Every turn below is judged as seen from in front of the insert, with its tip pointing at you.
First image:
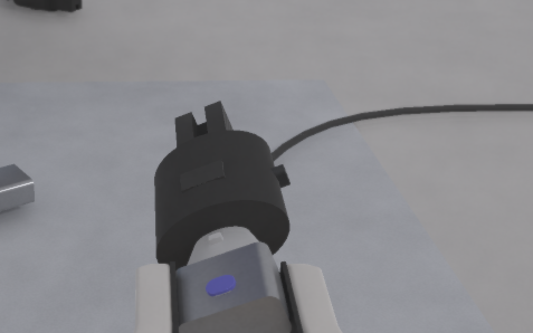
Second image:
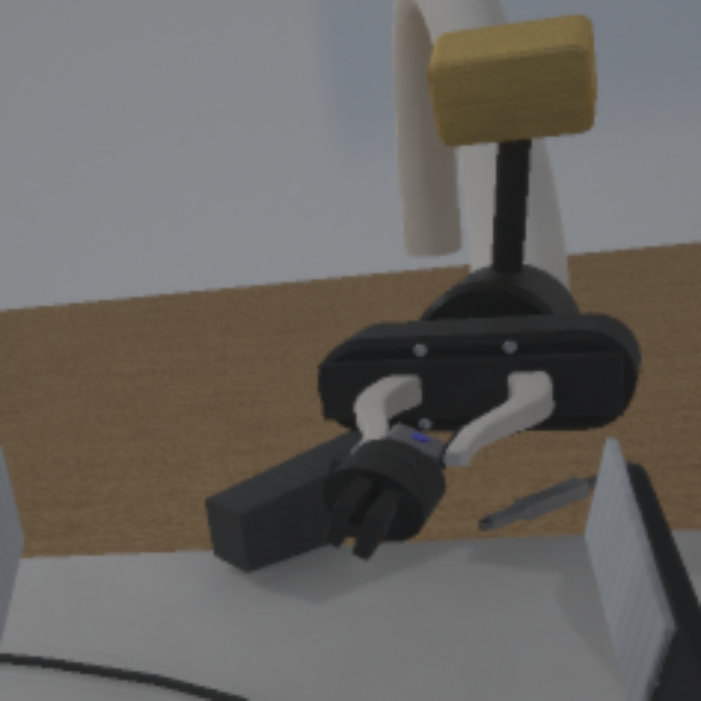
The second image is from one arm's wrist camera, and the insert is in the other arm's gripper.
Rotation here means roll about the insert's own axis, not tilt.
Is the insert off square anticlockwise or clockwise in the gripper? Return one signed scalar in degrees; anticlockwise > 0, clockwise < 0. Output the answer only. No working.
-23.8
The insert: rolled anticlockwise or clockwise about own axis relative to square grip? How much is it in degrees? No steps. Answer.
23.8 deg clockwise
